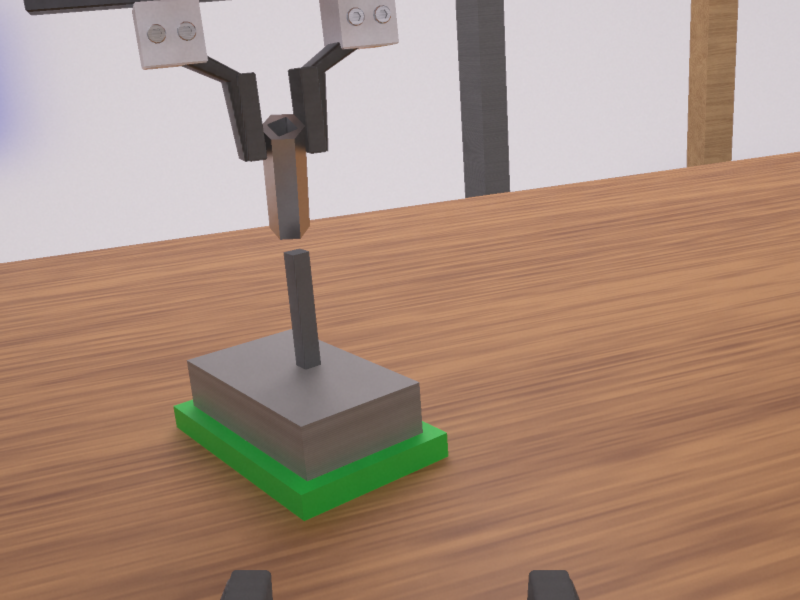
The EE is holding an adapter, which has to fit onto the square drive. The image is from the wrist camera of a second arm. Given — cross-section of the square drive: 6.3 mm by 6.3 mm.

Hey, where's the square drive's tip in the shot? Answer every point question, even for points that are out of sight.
x=296, y=251

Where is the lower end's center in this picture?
x=289, y=227

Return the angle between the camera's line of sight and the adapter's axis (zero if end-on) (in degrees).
45

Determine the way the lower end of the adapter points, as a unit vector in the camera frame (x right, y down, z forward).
[-0.04, 0.64, 0.77]

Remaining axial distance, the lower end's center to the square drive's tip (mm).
6.7 mm

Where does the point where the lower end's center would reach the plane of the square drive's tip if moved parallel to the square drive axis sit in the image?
x=292, y=247

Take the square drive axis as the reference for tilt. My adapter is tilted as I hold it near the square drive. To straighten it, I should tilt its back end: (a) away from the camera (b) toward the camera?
a

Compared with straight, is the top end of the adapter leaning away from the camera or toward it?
Toward

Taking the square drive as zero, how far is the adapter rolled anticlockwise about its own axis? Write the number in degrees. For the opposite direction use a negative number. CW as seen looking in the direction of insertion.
-2

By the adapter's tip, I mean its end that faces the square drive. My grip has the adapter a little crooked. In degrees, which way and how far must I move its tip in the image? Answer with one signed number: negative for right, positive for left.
-2°

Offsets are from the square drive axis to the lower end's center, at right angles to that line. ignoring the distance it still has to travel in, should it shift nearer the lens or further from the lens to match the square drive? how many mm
nearer the lens, 7.4 mm
